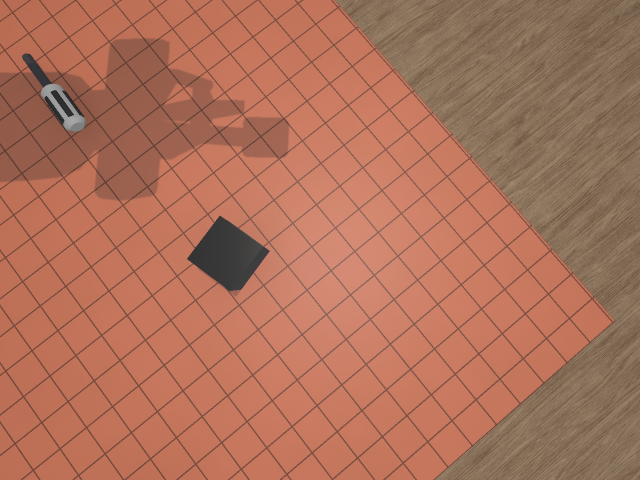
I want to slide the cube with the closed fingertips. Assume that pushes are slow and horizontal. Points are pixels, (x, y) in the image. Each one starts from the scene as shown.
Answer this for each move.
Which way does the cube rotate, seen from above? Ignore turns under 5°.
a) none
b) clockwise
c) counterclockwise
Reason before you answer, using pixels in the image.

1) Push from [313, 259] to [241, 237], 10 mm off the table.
Center of mass: [231, 254]
Looking along the push, its line passes 15 mm right of the center of mass.
Pushing on the right turns it counterclockwise.
Answer: c

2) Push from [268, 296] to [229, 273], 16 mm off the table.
Center of mass: [231, 254]
Looking along the push, its line passes 13 mm left of the center of mass.
Pushing on the left turns it clockwise.
Answer: b
